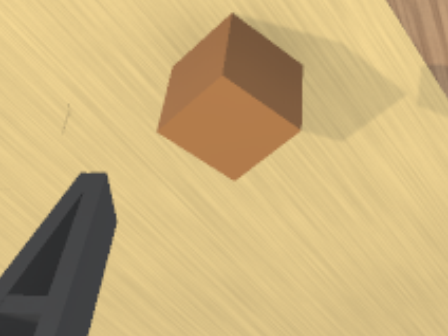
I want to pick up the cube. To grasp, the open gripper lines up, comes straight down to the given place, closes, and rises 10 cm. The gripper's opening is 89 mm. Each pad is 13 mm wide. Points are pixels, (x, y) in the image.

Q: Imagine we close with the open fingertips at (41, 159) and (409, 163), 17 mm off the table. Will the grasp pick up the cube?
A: No
